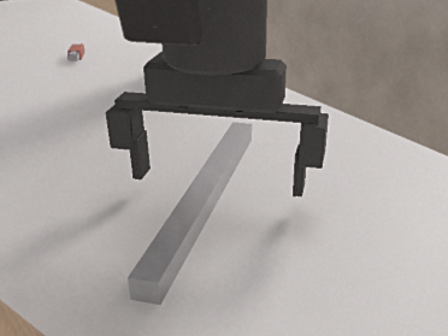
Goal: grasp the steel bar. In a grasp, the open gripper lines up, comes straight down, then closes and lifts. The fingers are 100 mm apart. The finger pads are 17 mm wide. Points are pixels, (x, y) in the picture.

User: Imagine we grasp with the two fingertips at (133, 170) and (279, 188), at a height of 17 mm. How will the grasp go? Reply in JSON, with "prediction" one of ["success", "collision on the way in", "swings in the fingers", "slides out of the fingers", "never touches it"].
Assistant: {"prediction": "never touches it"}
